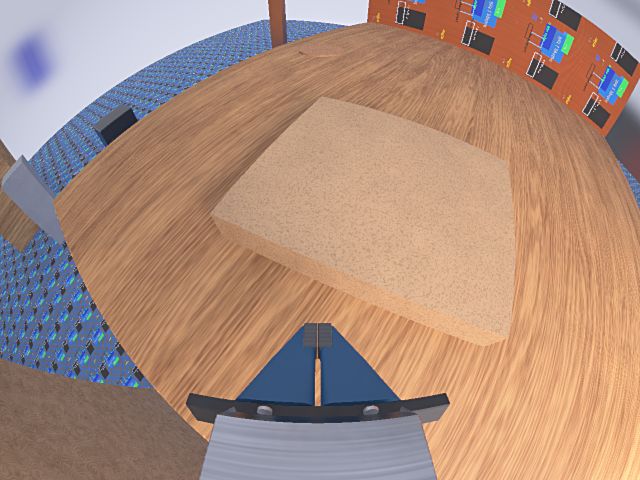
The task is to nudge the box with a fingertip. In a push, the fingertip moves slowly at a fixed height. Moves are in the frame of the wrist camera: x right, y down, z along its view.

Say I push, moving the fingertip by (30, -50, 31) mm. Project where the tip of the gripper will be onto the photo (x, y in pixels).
(368, 229)

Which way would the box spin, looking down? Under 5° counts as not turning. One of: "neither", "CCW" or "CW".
neither
